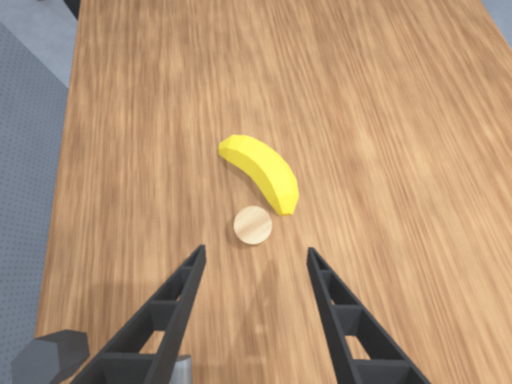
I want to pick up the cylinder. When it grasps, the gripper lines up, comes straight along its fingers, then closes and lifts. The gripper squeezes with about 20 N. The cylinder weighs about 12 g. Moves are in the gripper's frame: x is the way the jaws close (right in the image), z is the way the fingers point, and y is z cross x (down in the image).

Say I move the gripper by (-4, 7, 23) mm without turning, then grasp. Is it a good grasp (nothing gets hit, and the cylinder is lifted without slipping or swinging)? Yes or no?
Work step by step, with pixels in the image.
Open fingertips: (207, 242) and (295, 244)
Their height above the table: 34 mm
Way in: clear.
Between the pads: nothing. They close 6 mm short of it.
Answer: No

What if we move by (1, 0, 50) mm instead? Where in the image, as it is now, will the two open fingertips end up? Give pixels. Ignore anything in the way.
(218, 219) and (297, 220)

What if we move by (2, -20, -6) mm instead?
(205, 231) and (315, 234)
